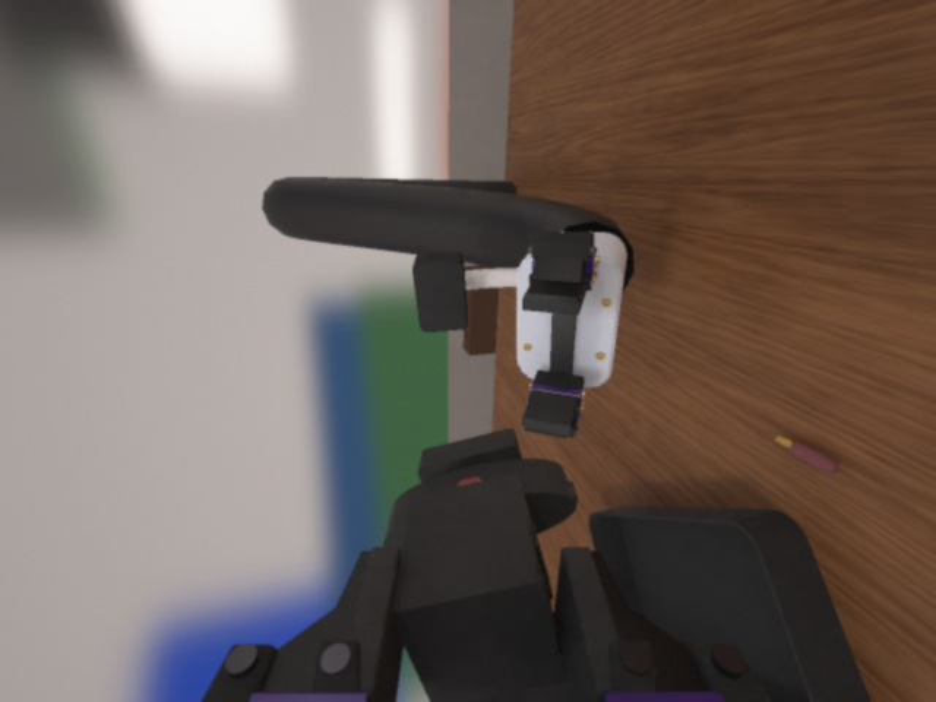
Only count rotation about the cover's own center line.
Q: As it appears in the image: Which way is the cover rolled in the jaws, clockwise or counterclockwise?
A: counterclockwise

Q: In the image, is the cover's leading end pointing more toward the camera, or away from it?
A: away

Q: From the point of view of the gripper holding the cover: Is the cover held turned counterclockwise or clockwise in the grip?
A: counterclockwise

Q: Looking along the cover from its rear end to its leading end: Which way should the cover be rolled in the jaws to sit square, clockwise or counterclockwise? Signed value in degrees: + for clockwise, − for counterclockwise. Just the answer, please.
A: 16
